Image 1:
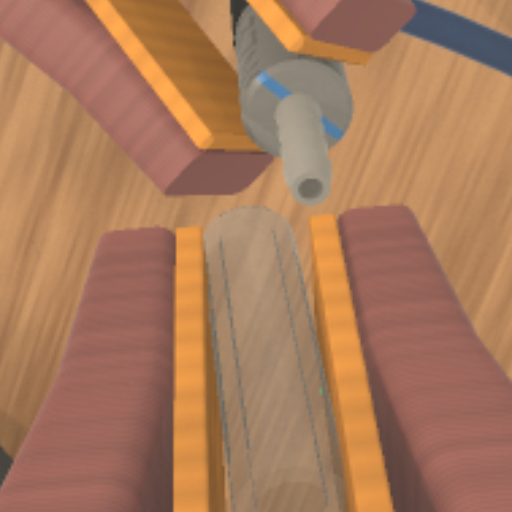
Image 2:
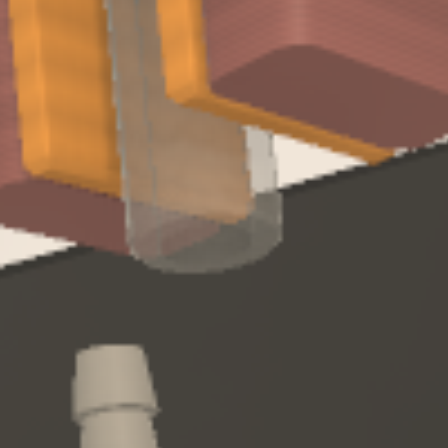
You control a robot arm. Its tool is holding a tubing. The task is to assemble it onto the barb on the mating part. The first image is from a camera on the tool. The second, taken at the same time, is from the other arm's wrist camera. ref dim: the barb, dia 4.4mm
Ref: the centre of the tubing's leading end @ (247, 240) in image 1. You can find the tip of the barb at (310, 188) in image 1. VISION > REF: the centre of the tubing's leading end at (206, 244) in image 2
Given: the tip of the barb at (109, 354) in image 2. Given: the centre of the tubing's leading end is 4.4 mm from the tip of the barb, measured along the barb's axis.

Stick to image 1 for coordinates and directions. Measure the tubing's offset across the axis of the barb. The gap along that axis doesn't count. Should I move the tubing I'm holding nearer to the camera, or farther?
I should move it nearer.
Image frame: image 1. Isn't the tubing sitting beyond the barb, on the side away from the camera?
Yes
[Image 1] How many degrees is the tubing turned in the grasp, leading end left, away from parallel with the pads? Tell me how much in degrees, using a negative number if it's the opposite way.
3
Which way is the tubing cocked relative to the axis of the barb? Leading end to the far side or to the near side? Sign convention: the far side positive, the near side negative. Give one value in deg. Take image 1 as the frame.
-4
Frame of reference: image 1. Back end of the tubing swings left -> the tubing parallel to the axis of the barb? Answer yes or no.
Yes
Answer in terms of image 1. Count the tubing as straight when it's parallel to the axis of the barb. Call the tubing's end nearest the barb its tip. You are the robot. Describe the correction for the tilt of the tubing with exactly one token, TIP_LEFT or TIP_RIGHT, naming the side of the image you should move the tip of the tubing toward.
TIP_RIGHT
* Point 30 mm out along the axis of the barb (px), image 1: (352, 433)
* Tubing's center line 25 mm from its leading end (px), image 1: (285, 469)
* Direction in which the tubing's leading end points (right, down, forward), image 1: [-0.12, -0.61, 0.79]
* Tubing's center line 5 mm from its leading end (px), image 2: (197, 154)
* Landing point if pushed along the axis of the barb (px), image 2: (215, 328)
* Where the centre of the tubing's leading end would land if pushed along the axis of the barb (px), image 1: (245, 212)
